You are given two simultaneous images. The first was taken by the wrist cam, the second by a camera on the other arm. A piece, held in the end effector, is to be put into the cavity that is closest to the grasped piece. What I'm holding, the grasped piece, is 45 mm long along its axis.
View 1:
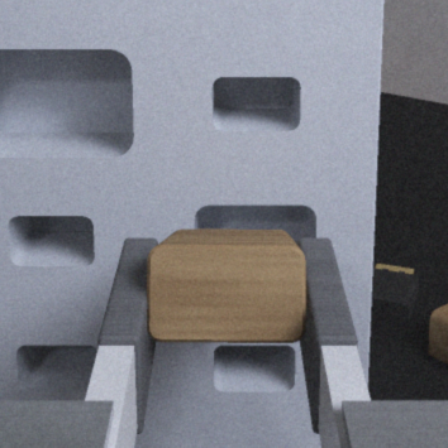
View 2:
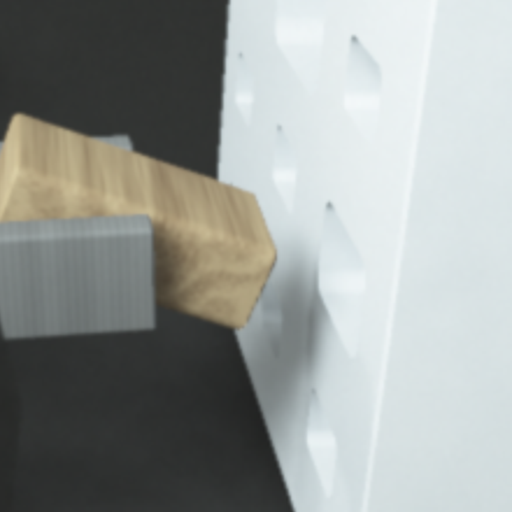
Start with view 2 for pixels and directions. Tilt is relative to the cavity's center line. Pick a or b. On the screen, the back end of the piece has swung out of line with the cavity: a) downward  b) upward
b

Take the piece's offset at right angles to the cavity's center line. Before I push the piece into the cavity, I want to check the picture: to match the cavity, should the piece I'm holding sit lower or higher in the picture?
lower

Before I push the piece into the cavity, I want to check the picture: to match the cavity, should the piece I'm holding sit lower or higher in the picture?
lower

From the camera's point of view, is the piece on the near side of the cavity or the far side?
The far side.

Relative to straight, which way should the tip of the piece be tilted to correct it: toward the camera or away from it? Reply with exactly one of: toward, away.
toward

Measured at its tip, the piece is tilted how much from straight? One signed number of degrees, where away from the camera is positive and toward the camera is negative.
+8°
